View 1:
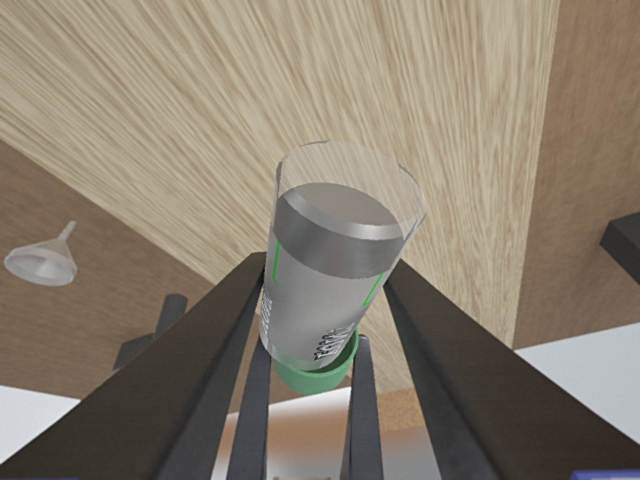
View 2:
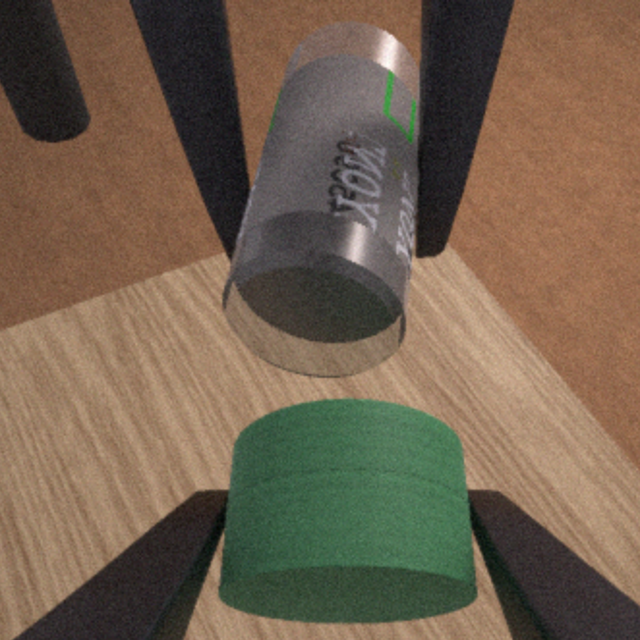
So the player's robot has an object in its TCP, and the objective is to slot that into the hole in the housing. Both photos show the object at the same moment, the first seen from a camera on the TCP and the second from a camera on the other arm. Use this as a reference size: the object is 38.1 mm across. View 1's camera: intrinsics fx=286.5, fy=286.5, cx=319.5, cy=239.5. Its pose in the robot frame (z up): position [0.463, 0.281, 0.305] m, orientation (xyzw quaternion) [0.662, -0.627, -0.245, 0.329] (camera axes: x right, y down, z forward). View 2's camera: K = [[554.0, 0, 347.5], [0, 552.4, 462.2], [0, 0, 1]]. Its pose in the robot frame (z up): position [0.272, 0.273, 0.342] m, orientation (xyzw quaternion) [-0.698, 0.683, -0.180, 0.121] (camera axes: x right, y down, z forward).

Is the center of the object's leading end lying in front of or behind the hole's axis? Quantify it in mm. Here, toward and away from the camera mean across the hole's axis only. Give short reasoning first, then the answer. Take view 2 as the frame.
View 2: leading end at (312, 329), hole at (348, 458)
View 1: leading end at (303, 326), hole at (315, 330)
Let g be the gap along the axis, d the offset away from view 2's camera, and s the offset to the right in view 2
s ≈ -7.6 mm
In view 2 it looks 26.7 mm out along the axis: 0.89 g - 0.45 d - 0.02 s = 26.7
In view 1 it looks 0.7 mm out along the axis: 0.45 g + 0.88 d + 0.17 s = 0.7
Solving: g = 24.6 mm, d = -10.3 mm
So: 10.3 mm in front
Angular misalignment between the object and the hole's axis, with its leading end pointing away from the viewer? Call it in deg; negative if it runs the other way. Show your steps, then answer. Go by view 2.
Leading end at (312, 329)
50 mm back along its center line: (341, 169)
If it were straight, that would be at (318, 169)
The difference has a component of 1.3 px toward the viewer
At about 3.73 px/mm, that's 1.3 / 3.73 = 0.3 mm
Its back end leans asin(0.3 / 50) = 0° that way
So: 0
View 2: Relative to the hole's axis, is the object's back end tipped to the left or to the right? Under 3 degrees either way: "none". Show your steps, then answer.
Leading end at (312, 329)
50 mm back along its center line: (341, 169)
If it were straight, that would be at (318, 169)
The difference has a component of 22.9 px to the right
At about 4.08 px/mm, that's 22.9 / 4.08 = 5.6 mm
Its back end leans asin(5.6 / 50) = 6° that way, so its leading end points to the left
So: Right
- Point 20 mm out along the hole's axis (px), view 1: (318, 311)
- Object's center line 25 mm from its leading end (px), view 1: (314, 295)
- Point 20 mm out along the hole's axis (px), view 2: (348, 377)
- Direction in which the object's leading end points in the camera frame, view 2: [-0.11, 0.89, -0.44]
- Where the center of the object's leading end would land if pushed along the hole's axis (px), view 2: (309, 433)
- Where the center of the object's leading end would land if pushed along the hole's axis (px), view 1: (300, 350)
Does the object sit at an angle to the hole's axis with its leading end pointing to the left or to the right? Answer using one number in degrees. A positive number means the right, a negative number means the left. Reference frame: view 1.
-6
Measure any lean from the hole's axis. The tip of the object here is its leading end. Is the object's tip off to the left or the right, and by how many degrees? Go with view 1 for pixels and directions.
The left, 6°
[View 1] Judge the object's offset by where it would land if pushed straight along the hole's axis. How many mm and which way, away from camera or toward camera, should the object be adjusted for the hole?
11.3 mm away from the camera.
